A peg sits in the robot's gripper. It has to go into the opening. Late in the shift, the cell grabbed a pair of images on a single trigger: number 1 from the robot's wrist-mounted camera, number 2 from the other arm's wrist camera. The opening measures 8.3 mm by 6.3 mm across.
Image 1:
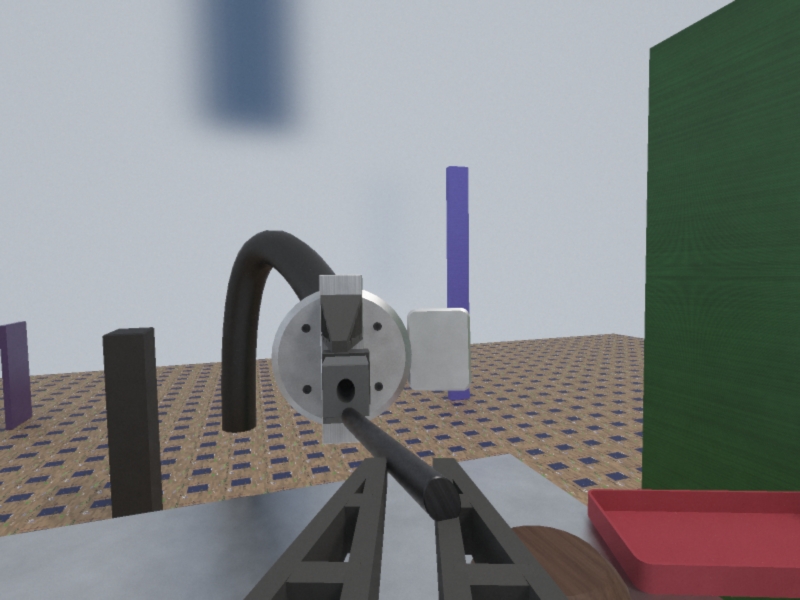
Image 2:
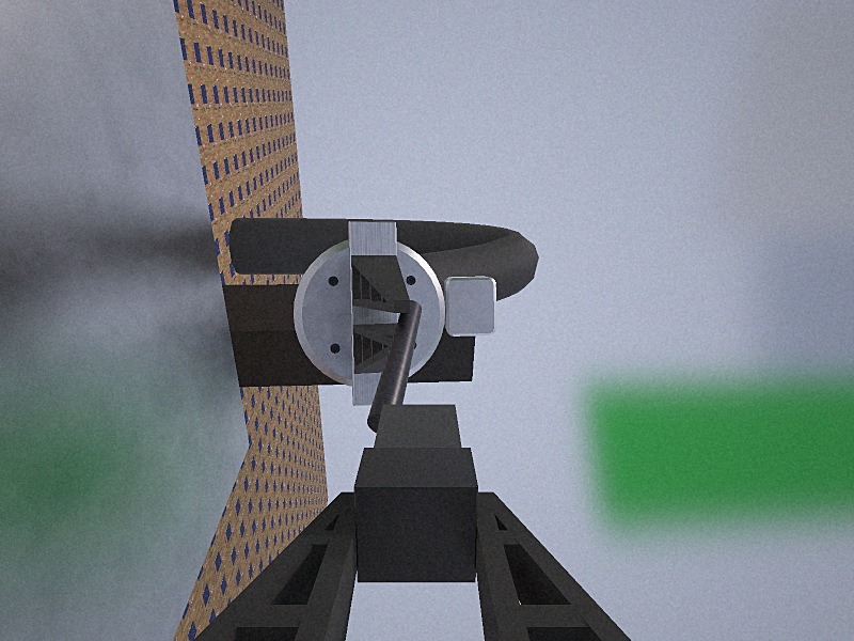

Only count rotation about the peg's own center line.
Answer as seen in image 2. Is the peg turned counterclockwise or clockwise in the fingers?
clockwise
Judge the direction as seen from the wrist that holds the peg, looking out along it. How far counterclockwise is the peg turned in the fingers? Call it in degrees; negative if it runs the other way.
28.0
